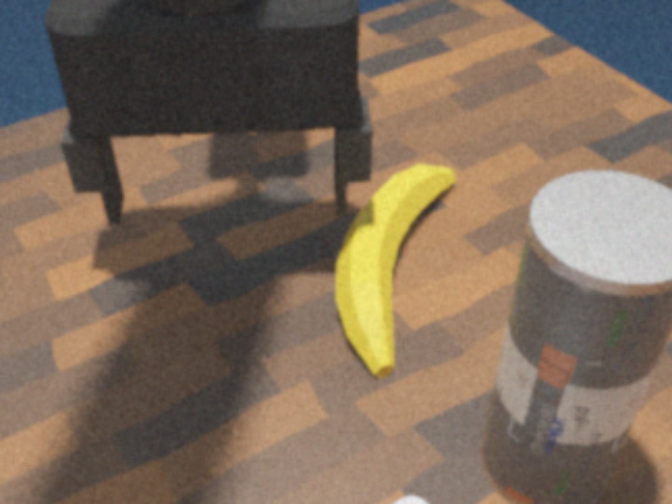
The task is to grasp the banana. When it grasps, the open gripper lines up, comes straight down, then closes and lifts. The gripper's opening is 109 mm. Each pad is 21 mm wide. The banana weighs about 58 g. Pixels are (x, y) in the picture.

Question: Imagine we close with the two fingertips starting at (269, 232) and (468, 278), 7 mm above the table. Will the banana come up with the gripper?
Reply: Yes.
